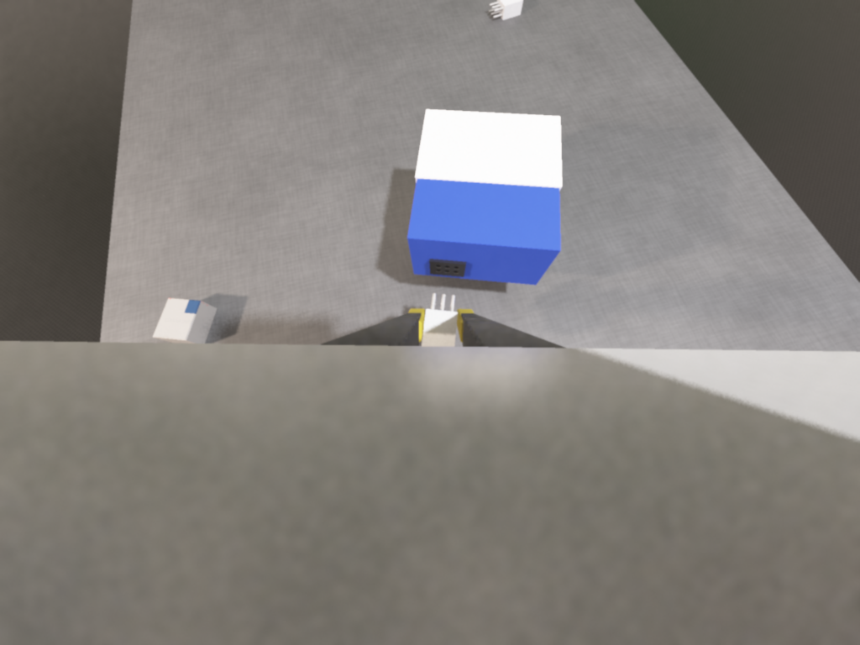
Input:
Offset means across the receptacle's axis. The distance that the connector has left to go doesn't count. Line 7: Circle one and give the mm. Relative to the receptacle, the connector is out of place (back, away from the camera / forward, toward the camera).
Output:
Forward, toward the camera, 4.0 mm
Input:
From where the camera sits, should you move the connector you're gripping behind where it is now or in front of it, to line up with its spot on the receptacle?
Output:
Behind
